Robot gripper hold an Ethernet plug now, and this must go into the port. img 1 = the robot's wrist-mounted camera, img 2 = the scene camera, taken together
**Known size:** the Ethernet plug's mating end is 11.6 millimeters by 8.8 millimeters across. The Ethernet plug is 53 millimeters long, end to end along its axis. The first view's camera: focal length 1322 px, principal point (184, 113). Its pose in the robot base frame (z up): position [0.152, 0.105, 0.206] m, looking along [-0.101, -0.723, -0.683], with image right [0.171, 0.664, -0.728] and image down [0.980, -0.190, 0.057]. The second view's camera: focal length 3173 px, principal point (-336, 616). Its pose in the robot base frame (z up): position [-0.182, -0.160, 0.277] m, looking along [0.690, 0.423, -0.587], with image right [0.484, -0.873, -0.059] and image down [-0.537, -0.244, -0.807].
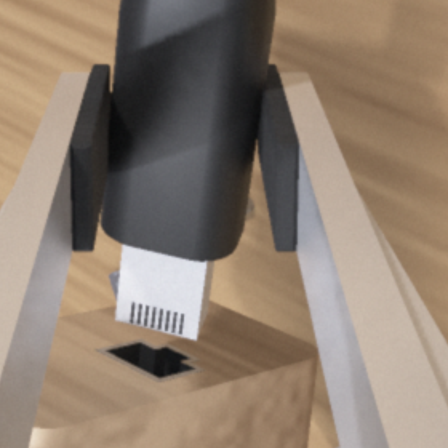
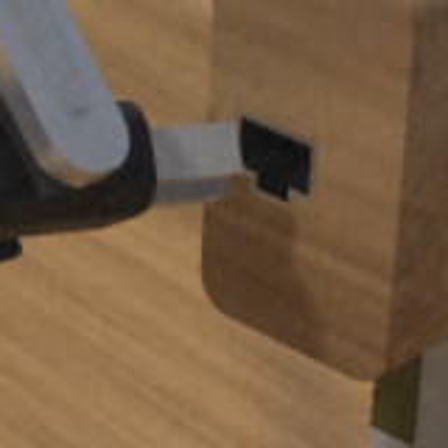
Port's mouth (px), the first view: (149, 360)
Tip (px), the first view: (161, 317)
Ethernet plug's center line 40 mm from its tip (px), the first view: (192, 60)
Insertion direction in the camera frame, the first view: [-0.09, 0.98, 0.18]
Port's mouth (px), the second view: (274, 155)
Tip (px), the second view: (214, 156)
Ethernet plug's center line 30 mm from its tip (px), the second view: (13, 174)
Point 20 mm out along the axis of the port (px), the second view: (164, 209)
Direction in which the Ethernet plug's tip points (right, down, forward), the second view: [0.90, -0.14, 0.42]
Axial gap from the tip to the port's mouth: 7.7 mm
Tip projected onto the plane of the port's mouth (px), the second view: (256, 136)
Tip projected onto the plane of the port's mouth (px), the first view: (156, 369)

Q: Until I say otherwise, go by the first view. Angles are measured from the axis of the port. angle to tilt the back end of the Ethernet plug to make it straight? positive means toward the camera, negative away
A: -17°

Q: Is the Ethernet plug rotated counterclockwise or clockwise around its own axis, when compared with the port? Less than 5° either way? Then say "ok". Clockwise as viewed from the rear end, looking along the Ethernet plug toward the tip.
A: Counterclockwise

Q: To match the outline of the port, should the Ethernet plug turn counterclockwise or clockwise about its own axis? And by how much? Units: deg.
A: Clockwise, 34°

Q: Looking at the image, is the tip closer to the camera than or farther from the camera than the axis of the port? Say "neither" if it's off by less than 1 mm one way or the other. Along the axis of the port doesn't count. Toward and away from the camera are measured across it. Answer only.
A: Closer

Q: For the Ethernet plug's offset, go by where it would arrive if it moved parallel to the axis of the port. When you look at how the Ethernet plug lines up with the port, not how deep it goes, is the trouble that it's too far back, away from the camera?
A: No

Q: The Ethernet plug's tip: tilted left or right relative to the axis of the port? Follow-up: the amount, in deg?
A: Left, 1°

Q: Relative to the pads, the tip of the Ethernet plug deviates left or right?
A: Left

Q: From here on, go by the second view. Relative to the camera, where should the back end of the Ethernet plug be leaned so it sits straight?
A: Toward the camera

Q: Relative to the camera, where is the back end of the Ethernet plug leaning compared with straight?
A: Away from the camera
